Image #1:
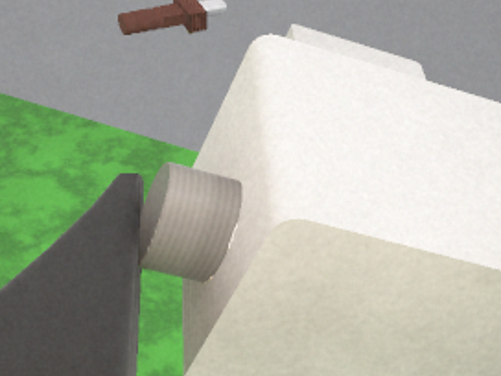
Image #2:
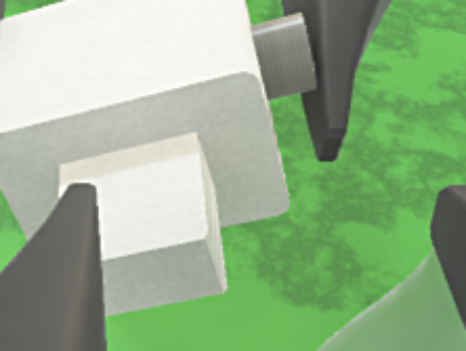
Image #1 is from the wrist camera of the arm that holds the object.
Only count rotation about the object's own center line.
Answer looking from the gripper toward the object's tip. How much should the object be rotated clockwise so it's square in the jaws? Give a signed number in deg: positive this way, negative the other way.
-19
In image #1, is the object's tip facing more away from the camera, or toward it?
away
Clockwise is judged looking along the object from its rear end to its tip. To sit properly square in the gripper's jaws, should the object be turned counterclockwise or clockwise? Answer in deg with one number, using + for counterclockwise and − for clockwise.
19
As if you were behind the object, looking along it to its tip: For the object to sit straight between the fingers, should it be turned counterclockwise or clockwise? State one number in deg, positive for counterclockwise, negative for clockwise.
19
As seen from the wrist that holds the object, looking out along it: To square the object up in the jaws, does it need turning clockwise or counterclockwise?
counterclockwise
